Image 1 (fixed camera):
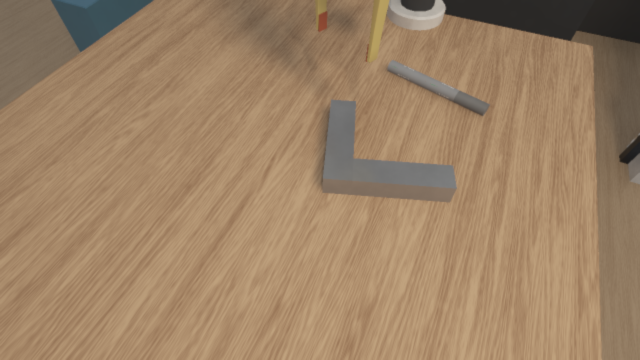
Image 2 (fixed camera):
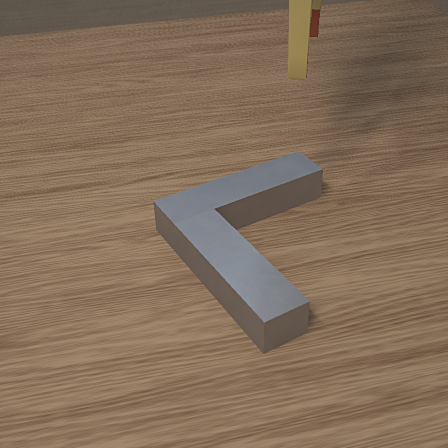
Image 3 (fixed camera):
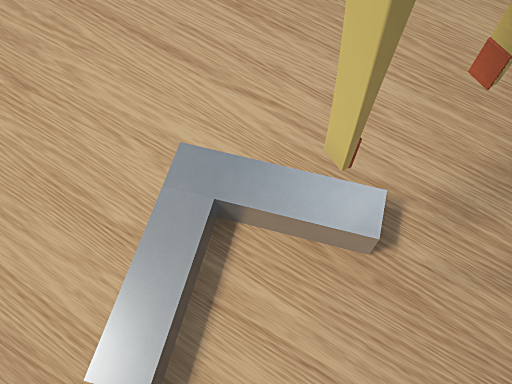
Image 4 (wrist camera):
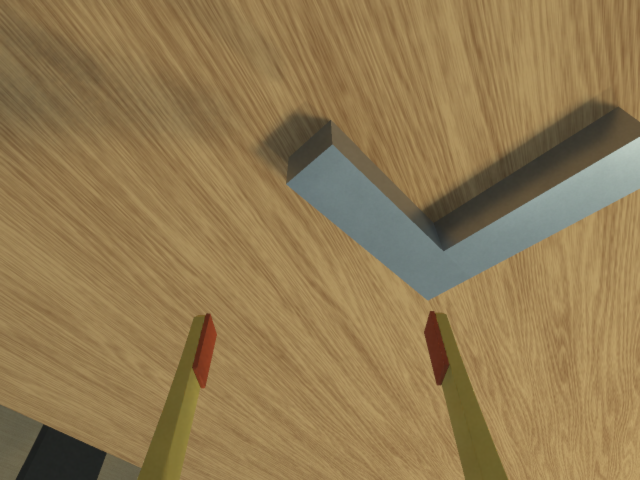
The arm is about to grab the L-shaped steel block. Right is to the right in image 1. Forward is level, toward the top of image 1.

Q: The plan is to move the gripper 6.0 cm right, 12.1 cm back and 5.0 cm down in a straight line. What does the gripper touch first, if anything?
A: Nothing
